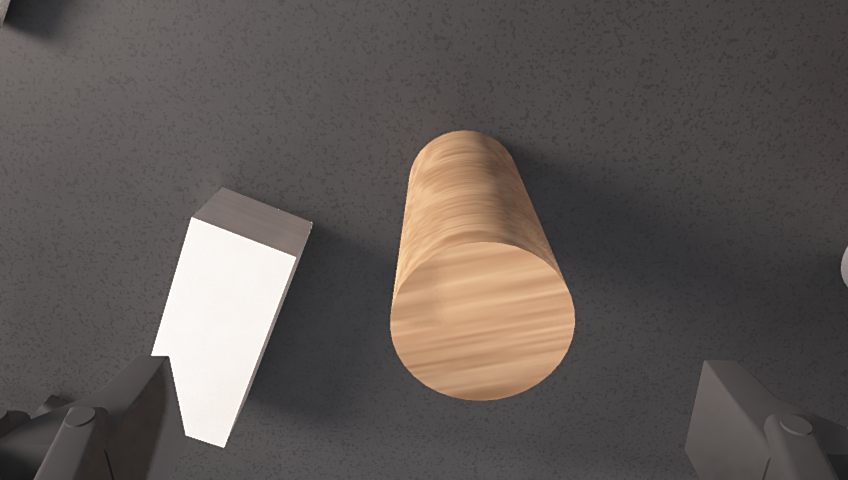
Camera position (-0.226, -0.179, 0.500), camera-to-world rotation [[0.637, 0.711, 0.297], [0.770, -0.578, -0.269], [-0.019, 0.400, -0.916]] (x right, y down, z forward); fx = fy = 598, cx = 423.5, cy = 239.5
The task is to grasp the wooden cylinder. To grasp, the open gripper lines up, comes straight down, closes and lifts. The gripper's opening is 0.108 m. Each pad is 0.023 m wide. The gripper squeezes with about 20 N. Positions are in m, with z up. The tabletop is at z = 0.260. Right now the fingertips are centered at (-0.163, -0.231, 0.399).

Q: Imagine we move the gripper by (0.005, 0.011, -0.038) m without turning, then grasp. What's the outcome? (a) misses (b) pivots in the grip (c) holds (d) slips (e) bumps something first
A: c

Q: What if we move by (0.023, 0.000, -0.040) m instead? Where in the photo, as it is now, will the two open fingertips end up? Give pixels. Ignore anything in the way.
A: (295, 361) and (678, 364)
